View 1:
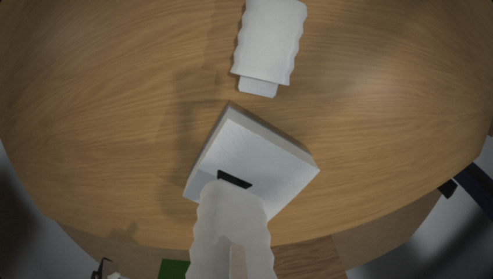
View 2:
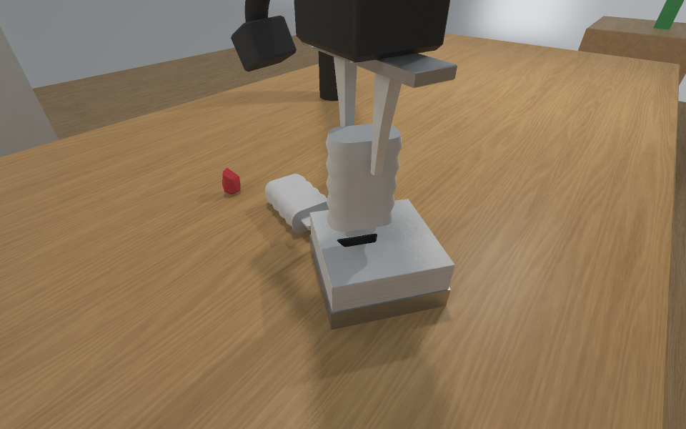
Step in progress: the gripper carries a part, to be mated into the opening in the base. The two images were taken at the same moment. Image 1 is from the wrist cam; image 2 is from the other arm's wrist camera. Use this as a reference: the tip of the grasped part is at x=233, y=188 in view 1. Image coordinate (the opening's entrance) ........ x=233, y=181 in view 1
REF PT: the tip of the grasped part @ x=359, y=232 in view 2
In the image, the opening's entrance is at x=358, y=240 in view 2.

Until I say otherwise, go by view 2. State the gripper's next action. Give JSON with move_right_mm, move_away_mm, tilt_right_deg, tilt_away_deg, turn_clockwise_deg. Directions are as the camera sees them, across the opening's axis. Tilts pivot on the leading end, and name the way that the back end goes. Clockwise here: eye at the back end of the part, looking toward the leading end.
{"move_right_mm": 0.0, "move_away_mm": 0.0, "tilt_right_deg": 0, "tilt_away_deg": 0, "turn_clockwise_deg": 0}
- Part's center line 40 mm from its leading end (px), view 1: x=232, y=238
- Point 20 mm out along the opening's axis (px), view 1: x=233, y=201
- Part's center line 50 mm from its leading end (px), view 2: x=362, y=166
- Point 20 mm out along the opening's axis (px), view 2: x=359, y=217
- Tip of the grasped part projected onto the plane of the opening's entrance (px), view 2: x=358, y=240
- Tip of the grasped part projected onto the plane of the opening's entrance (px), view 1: x=233, y=181
